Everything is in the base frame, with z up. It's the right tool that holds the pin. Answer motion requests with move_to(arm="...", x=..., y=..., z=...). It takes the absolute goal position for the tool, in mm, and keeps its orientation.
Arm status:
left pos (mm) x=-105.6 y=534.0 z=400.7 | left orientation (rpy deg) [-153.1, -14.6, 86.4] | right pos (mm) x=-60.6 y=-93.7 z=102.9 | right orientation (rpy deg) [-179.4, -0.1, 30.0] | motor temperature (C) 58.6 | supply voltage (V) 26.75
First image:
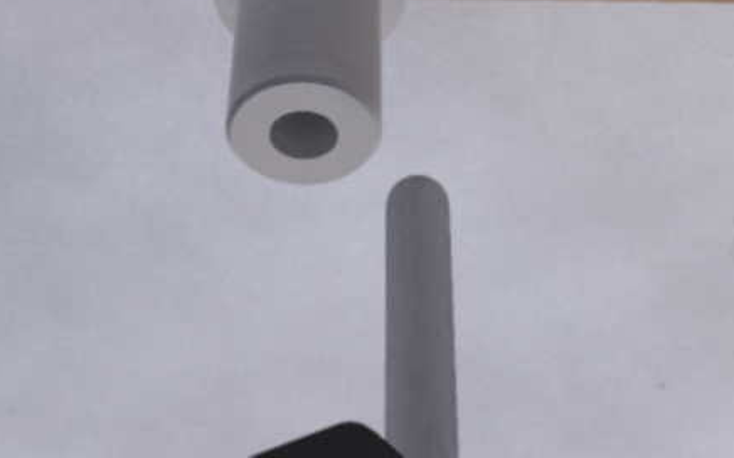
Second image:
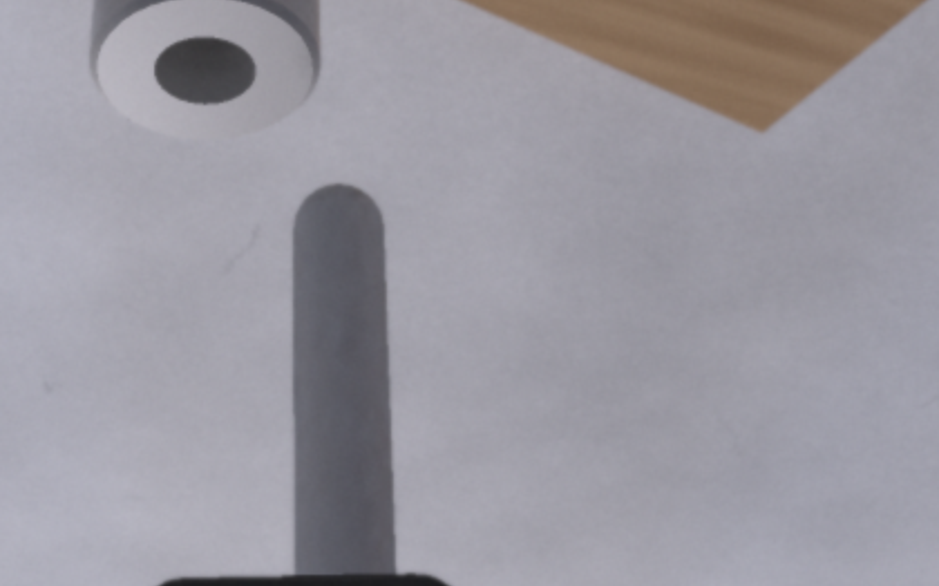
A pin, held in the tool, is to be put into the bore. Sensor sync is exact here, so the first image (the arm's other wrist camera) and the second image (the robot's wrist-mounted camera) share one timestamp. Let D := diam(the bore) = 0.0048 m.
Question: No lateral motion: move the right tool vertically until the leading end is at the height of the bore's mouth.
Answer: move_to(arm="right", x=-60.6, y=-93.7, z=99.2)
